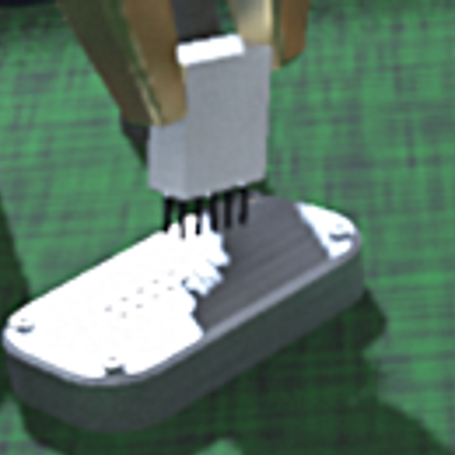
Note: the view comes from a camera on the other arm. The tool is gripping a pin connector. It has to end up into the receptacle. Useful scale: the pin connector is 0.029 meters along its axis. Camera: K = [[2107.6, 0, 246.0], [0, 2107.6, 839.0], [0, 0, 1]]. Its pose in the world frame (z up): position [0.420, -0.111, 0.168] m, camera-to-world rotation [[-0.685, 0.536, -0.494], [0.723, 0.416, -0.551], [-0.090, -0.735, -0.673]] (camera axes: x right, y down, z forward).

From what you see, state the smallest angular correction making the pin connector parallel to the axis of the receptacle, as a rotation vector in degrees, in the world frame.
[0, 12, 0]
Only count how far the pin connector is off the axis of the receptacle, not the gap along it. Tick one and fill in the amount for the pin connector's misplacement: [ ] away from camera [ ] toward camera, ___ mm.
Away from camera, 13.2 mm
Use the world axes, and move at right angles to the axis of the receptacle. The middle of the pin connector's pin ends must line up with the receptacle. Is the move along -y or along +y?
+y
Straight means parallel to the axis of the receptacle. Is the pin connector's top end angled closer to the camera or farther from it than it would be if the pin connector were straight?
It's angled farther from the camera.
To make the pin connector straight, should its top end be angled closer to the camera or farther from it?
It should be angled closer to the camera.
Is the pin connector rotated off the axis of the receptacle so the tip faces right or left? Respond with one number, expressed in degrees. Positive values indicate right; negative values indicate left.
-8.6
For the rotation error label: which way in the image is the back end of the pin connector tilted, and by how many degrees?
Right, 8.6°
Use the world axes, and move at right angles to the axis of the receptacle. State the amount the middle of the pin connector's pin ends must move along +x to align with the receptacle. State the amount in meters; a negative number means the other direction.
0.0166
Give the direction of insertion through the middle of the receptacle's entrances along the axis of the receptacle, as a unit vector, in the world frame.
[0.00, 0.00, -1.00]
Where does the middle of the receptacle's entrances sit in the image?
(147, 293)
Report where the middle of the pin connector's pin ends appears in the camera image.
(205, 230)
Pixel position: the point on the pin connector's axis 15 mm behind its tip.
(208, 136)
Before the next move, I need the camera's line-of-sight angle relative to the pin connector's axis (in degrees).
72.1
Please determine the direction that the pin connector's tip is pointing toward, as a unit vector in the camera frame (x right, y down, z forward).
[-0.05, 0.83, 0.56]
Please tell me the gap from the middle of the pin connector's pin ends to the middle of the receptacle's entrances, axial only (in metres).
0.0031
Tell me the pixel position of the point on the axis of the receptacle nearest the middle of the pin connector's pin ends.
(145, 275)
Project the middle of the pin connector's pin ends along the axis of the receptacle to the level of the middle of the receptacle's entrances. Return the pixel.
(207, 247)
